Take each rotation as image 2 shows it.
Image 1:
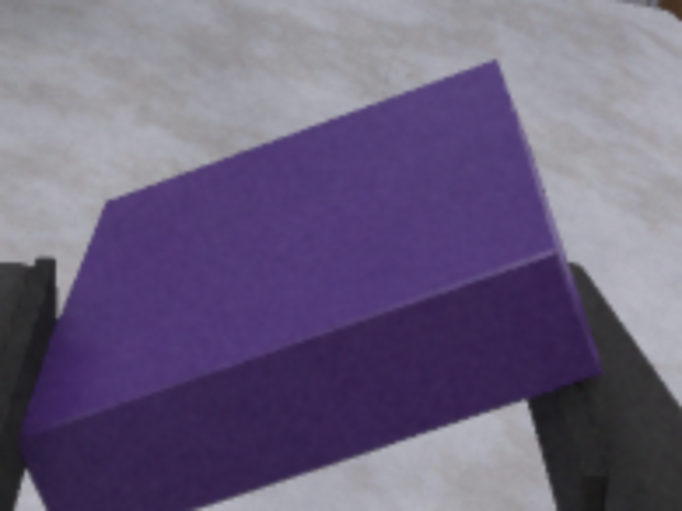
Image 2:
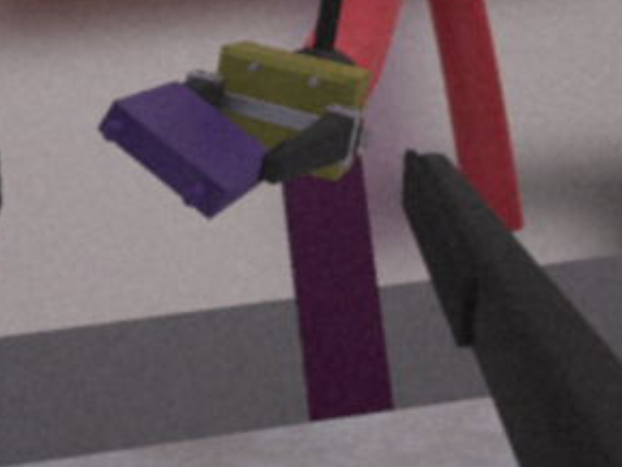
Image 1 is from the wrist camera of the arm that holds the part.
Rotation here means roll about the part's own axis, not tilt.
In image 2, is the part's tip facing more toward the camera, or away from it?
toward
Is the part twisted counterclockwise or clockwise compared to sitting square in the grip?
clockwise
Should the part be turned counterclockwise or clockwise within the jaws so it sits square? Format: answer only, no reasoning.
counterclockwise
